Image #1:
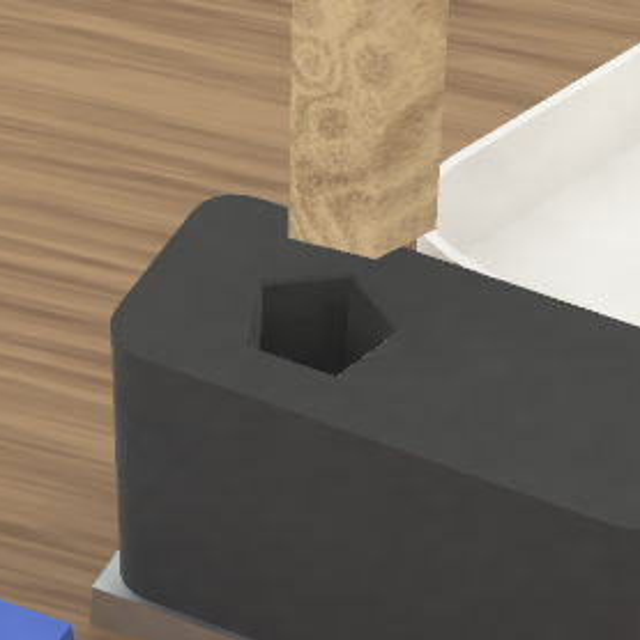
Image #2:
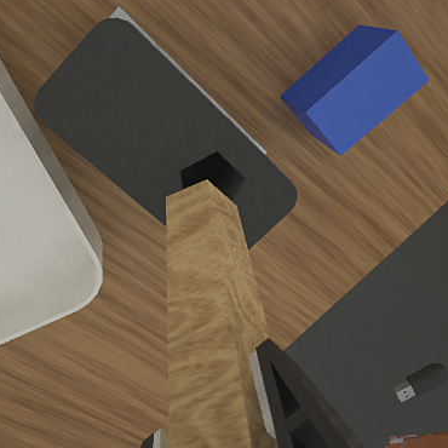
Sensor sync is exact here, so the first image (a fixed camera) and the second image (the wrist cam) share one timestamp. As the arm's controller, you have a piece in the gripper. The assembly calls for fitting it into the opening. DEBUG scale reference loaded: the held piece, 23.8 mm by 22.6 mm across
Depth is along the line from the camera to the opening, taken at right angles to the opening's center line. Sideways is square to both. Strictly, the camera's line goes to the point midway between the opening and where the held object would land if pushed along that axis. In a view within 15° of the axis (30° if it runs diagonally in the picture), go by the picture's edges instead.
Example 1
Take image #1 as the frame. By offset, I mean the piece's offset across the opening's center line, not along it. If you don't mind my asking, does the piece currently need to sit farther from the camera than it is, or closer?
closer

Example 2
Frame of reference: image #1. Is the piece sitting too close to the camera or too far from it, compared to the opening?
Too far

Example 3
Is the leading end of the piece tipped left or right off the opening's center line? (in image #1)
Right

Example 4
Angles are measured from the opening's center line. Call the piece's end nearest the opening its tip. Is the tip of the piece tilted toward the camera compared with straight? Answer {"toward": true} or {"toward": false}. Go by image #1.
{"toward": true}
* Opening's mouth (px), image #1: (319, 320)
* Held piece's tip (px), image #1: (357, 222)
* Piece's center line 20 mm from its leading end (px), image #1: (361, 104)
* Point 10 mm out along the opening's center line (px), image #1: (322, 273)
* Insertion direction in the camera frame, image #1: [-0.10, 0.63, 0.77]
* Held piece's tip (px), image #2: (199, 210)
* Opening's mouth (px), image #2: (211, 184)
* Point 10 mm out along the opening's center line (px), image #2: (216, 194)
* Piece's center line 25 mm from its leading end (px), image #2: (205, 263)
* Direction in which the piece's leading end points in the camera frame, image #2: [-0.01, -0.49, 0.87]
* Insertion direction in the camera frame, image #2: [-0.07, -0.29, 0.95]
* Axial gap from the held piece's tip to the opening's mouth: 17 mm
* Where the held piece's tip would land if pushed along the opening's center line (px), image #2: (193, 192)
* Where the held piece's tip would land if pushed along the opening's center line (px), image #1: (352, 302)

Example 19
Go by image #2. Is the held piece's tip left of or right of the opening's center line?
Left

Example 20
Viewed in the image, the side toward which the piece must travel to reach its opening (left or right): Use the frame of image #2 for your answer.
Right
